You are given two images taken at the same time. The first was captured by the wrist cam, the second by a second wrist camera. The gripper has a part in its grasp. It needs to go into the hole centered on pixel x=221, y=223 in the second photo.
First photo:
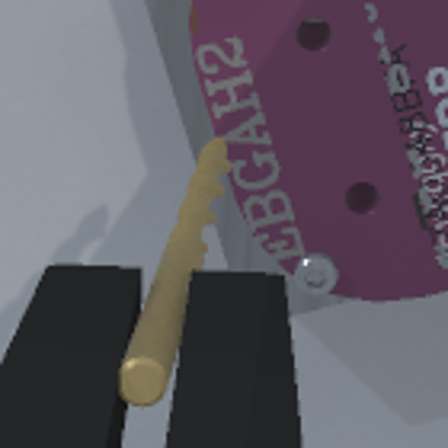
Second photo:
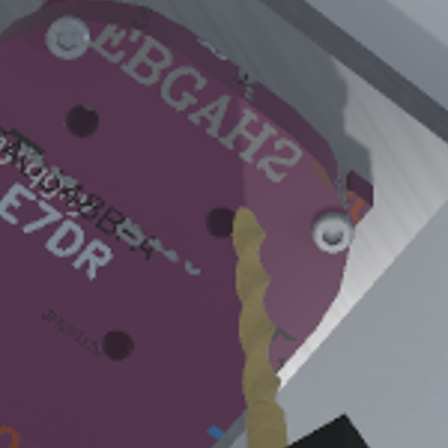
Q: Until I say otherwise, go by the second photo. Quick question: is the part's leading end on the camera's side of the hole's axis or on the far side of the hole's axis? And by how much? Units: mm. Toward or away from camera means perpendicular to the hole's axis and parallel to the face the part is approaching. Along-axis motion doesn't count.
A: camera's side, 9 mm
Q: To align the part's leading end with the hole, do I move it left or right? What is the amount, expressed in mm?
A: left, 2 mm
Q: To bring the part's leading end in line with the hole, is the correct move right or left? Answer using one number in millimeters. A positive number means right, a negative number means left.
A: -2
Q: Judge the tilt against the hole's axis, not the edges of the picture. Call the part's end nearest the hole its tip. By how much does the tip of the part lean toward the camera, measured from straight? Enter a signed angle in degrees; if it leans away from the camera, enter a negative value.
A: 5°
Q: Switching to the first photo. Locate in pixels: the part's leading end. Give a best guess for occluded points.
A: (218, 153)
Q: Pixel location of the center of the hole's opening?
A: (314, 35)
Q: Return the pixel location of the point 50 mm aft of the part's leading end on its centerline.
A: (151, 355)
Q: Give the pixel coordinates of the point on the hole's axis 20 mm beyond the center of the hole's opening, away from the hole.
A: (310, 117)
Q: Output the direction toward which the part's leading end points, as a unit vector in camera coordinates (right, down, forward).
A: [-0.01, -0.05, 1.00]
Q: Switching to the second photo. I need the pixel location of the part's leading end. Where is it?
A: (248, 219)
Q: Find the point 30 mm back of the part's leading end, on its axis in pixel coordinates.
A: (264, 413)
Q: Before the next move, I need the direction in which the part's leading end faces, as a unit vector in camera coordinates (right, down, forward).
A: [-0.17, -0.38, 0.91]
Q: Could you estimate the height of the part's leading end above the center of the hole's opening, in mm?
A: 18 mm
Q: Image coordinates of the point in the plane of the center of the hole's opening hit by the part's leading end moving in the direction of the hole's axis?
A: (260, 148)
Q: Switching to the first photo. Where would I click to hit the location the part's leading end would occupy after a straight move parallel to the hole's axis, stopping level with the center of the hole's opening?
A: (230, 76)
